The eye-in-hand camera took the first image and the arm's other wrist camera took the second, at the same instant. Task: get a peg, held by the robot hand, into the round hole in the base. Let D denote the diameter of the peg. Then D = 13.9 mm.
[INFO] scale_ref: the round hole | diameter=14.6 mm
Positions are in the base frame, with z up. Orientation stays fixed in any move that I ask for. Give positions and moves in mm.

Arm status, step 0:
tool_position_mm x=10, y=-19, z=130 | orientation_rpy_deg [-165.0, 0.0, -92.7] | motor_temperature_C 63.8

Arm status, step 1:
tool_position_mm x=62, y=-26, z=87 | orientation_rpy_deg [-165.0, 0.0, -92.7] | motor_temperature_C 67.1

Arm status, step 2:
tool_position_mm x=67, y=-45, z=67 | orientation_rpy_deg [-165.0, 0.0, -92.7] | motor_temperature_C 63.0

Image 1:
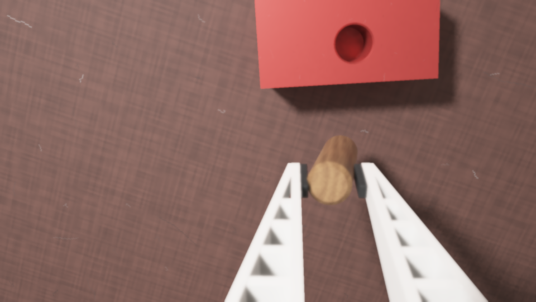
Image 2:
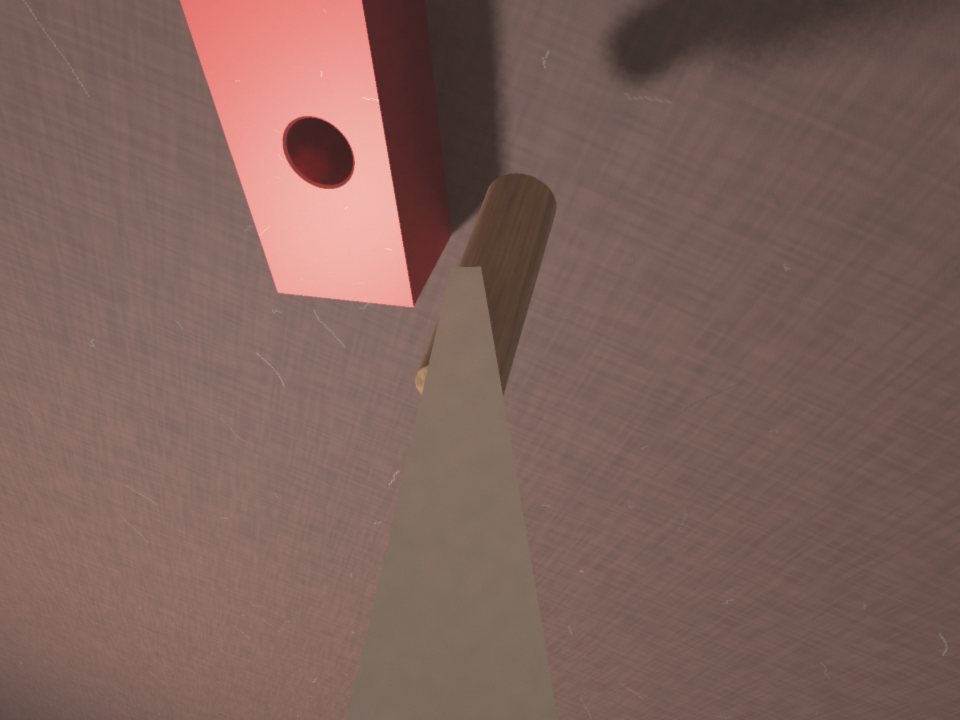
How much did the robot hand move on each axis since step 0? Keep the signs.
x=57, y=-26, z=-63
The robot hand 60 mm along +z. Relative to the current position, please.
x=0, y=0, z=60
